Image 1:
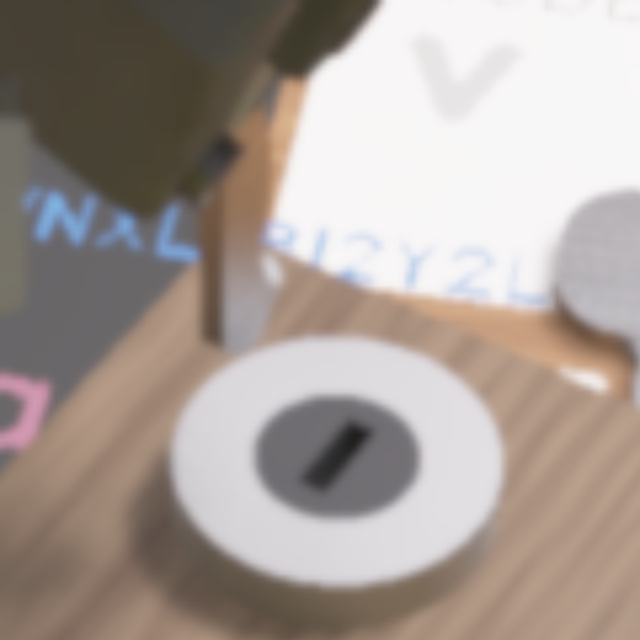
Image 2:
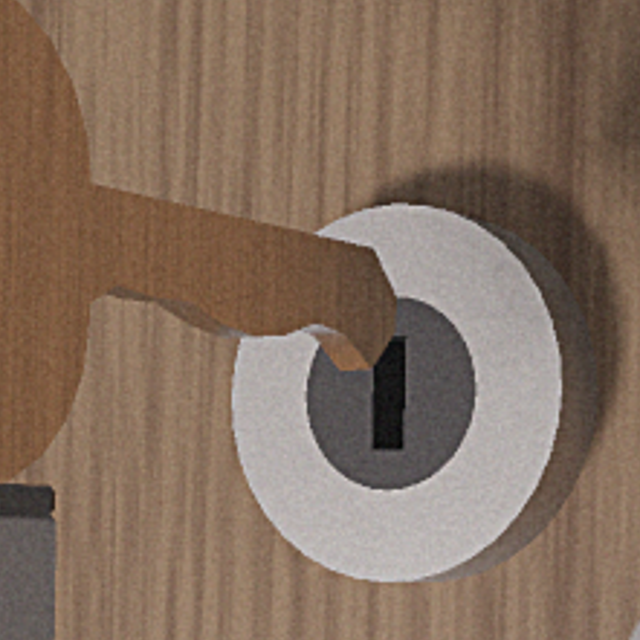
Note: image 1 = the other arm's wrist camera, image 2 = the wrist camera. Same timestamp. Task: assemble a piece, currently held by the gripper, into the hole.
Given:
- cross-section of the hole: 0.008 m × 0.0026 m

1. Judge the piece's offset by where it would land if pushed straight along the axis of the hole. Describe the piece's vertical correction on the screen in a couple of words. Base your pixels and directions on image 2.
Move it down

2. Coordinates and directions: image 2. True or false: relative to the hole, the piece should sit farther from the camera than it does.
True

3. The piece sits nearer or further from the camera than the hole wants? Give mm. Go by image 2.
Nearer, 5.9 mm.

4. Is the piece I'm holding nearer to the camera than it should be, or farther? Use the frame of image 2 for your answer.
It's nearer than it should be.
